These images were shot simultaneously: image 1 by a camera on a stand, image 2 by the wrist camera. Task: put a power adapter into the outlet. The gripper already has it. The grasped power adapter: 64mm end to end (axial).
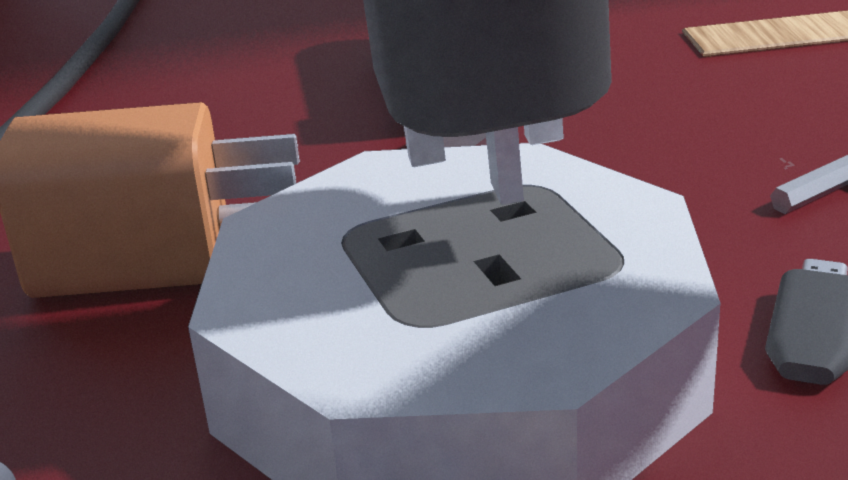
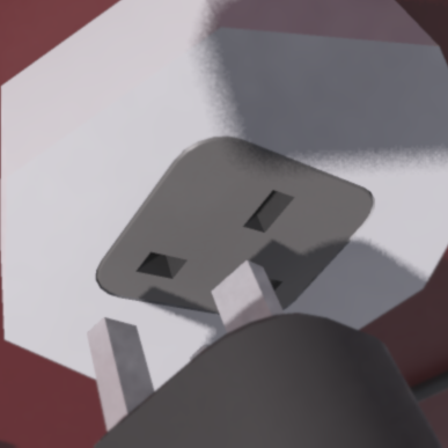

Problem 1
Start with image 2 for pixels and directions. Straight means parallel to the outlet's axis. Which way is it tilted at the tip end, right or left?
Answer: left
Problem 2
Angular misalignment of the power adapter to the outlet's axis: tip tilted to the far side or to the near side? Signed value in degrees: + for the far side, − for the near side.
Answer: -2.3
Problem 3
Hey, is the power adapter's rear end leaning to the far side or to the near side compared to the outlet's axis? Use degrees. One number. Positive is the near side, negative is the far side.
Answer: -2.3
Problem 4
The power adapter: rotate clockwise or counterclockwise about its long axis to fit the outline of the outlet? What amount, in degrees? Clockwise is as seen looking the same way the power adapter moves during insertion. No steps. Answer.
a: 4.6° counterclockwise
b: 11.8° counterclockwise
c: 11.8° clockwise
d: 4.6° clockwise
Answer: b
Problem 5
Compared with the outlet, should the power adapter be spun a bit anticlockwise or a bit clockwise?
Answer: anticlockwise
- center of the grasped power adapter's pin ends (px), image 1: (497, 173)
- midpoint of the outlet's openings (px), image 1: (479, 249)
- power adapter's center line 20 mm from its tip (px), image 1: (487, 70)
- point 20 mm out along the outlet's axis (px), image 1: (474, 146)
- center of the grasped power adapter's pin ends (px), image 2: (203, 305)
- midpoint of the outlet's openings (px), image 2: (244, 241)
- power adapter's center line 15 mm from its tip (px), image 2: (233, 385)
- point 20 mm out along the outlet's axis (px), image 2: (281, 334)
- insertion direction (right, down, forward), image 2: [-0.36, -0.64, 0.68]
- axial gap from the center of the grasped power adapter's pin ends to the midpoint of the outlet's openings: 9.9 mm
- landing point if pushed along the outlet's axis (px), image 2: (189, 260)
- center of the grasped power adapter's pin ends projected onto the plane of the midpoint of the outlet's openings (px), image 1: (499, 222)
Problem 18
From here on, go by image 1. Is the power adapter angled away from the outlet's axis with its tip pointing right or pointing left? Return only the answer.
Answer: right
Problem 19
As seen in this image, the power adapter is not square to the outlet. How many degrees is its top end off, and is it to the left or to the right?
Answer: 3.0 degrees, to the left
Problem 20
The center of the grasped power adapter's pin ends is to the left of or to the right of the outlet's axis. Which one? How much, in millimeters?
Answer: right, 3.8 mm
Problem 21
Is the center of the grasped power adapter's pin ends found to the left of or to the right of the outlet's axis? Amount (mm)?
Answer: right, 3.8 mm
